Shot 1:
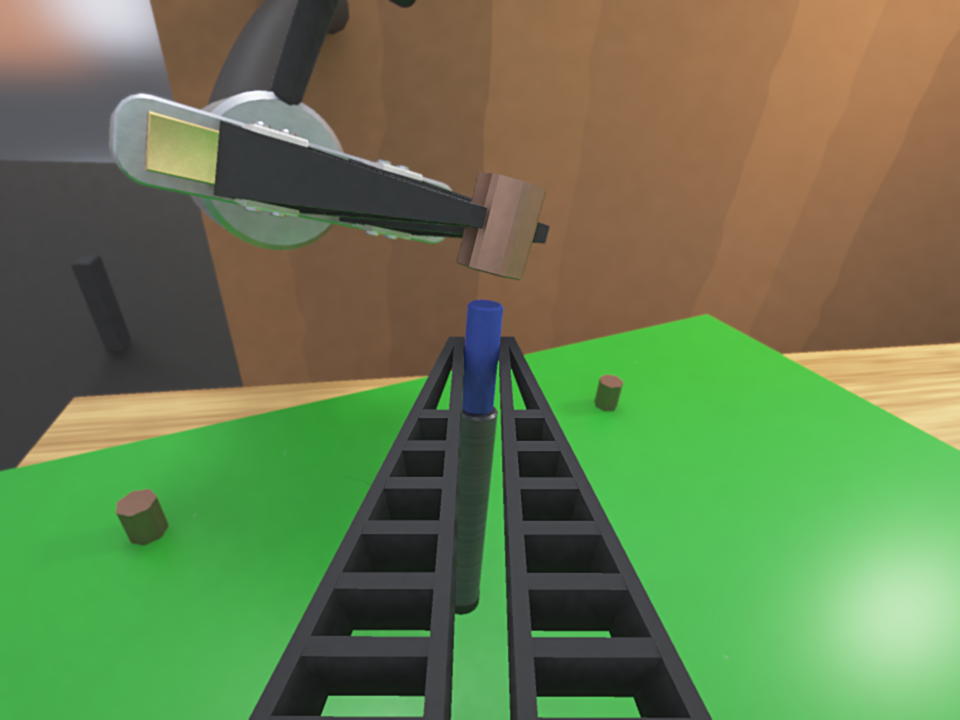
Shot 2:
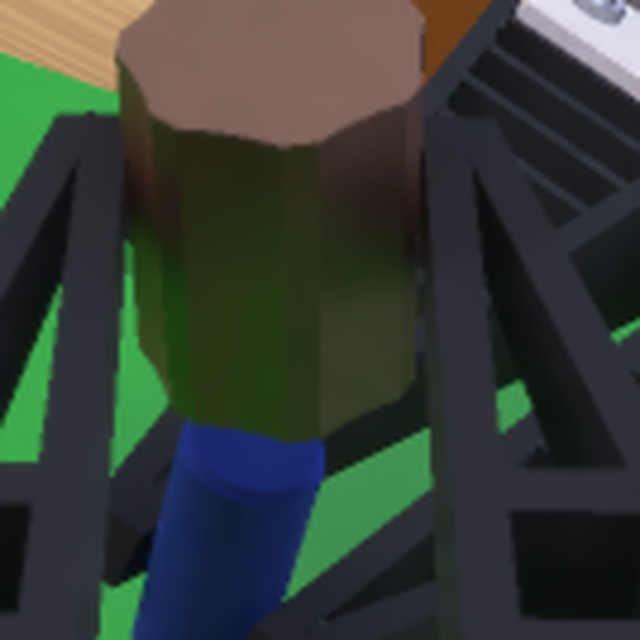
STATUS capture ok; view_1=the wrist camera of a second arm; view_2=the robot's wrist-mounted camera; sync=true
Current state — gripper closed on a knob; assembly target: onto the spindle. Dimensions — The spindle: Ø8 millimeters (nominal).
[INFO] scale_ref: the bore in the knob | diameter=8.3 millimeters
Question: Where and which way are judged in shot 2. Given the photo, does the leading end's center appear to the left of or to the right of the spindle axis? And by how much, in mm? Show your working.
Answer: Leading end at (281, 344), spindle at (255, 442)
Gap along the axis ≈ 7.3 mm
Pushed straight on, it lands at (254, 440)
Its miss has a component of 1.6 px left
Scale that way ≈ 18.54 px/mm
Offset = 1.6 / 18.54 = 0.1 mm
Final answer: Left, 0.1 mm
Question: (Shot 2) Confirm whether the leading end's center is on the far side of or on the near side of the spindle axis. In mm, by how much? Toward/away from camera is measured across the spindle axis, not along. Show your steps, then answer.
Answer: Shot 2: leading end at (281, 344), spindle at (255, 442)
Shot 1: leading end at (489, 271), spindle at (485, 303)
Let g be the gap along the axis, d the offset away from shot 2's camera, and s the offset to the right in shot 2
s ≈ -0.1 mm
In shot 2 it looks 5.2 mm out along the axis: 0.7 g + 0.71 d = 5.2
In shot 1 it looks 7.0 mm out along the axis: 0.97 g - 0.23 d - 0.12 s = 7.0
Solving: g = 7.2 mm, d = 0.2 mm
Final answer: Far side, 0.2 mm
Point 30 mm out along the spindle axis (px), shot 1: (498, 159)
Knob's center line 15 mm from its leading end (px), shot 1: (507, 201)
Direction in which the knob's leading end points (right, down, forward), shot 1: [-0.25, 0.94, 0.24]
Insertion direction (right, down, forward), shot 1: [-0.08, 0.93, 0.37]
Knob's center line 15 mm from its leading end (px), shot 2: (275, 114)
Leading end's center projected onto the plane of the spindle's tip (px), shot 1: (486, 303)
